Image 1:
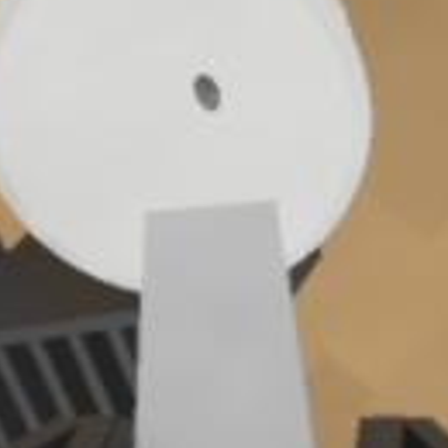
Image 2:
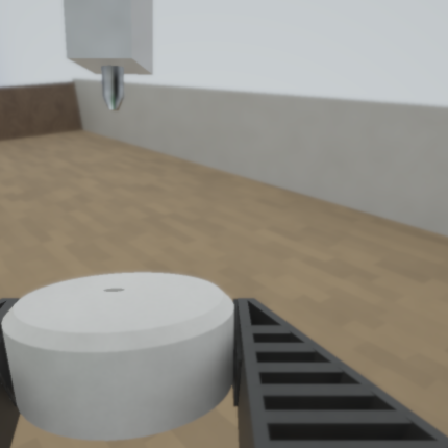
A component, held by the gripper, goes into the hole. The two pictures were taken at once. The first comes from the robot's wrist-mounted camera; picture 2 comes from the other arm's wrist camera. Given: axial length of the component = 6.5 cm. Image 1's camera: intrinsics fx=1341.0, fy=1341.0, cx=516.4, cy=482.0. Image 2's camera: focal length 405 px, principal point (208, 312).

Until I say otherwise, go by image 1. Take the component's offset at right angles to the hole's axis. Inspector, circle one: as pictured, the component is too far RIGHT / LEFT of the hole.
Right
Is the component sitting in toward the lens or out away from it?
out
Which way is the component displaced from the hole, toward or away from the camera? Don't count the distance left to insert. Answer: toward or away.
away
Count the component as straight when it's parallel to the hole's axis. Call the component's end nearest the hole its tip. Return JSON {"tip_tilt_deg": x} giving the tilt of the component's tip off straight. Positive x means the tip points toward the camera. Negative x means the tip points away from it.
{"tip_tilt_deg": 3}
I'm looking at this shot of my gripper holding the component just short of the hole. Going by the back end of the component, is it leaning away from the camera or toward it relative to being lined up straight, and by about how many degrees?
Away from the camera, 3°
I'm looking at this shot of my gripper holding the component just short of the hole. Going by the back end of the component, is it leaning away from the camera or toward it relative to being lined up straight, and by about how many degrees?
Away from the camera, 3°
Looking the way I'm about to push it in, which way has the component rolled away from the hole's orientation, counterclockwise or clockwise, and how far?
Clockwise, 12°.
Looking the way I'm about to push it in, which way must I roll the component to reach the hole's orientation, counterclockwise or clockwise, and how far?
Counterclockwise, 12°.
